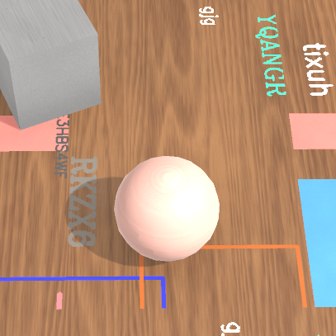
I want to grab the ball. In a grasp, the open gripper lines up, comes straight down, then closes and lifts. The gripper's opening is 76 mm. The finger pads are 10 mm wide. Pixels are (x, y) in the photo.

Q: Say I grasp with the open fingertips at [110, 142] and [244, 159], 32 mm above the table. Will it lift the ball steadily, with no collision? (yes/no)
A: no
